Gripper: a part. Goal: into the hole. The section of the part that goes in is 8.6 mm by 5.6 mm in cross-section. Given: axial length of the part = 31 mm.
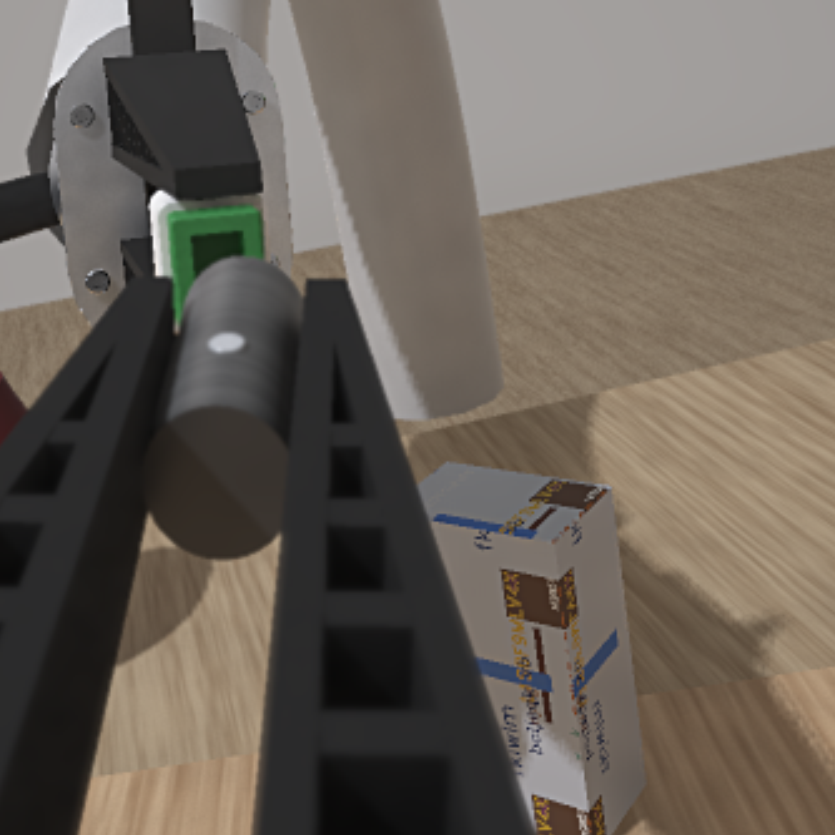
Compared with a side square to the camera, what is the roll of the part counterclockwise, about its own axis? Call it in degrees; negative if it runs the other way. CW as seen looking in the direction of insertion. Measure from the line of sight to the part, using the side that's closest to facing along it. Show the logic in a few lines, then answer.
Across its tip, its midline runs from (229, 292) to (272, 293)
Square to the camera, that would run from (229, 289) to (272, 296)
So it's rolled about 10° counterclockwise
So: 10
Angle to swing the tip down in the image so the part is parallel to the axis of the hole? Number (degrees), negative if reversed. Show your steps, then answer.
Tip at (250, 293)
30 mm back along its center line: (220, 473)
If it were straight, that would be at (292, 352)
The difference has a component of 124.5 px down in the image
At about 12.9 px/mm, that's 124.5 / 12.9 = 9.7 mm
Its tail end leans asin(9.7 / 30) = 19° that way, so its tip points up in the image
So: 19
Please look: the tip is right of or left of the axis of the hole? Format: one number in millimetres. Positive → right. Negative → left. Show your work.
Tip at (250, 293), hole at (220, 271)
Gap along the axis ≈ 20.9 mm
Pushed straight in, it lands at (231, 265)
Its miss has a component of 11.1 px right
Scale that way ≈ 8.79 px/mm
Offset = 11.1 / 8.79 = 1.3 mm
So: 1.3
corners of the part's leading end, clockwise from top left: (228, 262), (271, 263), (272, 322), (230, 322)
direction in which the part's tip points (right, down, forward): [0.01, -0.38, 0.92]
